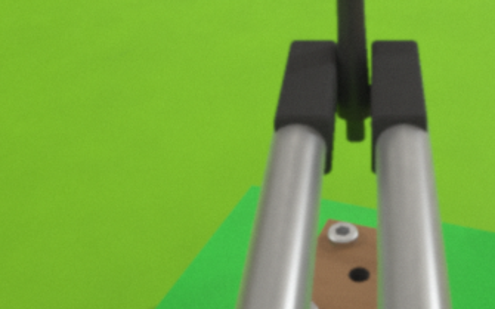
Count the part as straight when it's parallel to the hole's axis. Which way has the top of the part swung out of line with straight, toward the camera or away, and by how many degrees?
Away from the camera, 6°
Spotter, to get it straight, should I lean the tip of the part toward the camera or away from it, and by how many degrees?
Away from the camera, 6°
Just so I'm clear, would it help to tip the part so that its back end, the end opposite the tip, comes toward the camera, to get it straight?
Yes
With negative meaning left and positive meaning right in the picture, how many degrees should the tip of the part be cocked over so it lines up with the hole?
-2°
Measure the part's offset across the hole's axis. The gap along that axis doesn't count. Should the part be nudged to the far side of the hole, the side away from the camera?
No
